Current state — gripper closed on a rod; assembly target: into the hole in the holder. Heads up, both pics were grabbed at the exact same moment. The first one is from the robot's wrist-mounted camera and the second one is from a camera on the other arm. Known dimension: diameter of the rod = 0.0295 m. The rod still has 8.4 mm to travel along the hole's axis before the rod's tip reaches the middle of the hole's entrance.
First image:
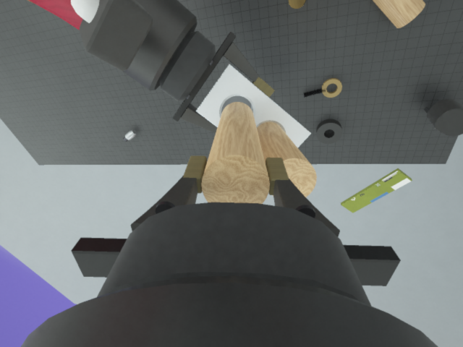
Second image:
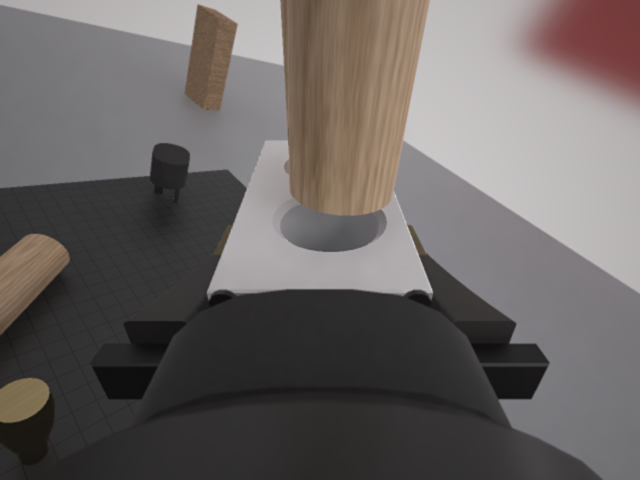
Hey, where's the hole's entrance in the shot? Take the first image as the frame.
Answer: [237, 112]
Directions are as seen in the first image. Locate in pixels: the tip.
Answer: [237, 118]
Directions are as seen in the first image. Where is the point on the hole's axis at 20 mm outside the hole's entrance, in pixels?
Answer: [238, 116]
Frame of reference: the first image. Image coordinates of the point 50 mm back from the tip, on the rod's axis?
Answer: [236, 134]
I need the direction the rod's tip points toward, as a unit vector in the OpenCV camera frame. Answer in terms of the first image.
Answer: [0.03, -0.43, 0.90]
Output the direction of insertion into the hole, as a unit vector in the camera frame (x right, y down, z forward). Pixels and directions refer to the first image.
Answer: [0.00, -0.40, 0.91]
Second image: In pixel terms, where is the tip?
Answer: [340, 188]
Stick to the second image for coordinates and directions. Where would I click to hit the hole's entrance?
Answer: [329, 217]
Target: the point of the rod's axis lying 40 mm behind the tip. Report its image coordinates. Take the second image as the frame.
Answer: [355, 24]
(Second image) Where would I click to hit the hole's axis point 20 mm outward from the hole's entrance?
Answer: [330, 152]
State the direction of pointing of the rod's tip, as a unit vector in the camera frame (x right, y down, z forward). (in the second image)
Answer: [-0.04, 0.81, 0.58]
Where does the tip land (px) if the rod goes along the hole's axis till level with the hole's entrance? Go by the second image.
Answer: [339, 213]
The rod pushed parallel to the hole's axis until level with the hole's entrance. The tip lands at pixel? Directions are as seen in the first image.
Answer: [237, 116]
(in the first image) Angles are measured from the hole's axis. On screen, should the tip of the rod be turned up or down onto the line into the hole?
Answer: down
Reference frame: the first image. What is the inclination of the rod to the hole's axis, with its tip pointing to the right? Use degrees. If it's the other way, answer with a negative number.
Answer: 2
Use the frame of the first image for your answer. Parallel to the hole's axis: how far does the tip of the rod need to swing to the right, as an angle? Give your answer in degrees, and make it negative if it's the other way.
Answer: -2
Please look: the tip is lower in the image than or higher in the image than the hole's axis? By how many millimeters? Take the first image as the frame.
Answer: Lower, 3.8 mm
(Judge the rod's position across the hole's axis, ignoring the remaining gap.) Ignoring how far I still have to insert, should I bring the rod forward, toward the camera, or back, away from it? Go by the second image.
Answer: I should bring it forward.
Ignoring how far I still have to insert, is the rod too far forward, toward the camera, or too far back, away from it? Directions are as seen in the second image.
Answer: It's too far back.
